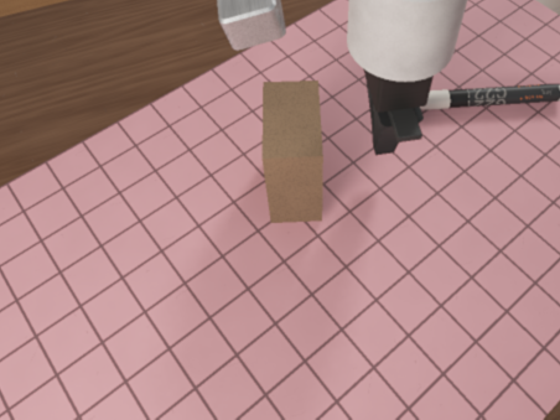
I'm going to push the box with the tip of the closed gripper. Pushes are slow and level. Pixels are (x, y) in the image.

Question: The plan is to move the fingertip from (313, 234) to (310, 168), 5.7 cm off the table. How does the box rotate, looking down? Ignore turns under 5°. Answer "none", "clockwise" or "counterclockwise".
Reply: counterclockwise
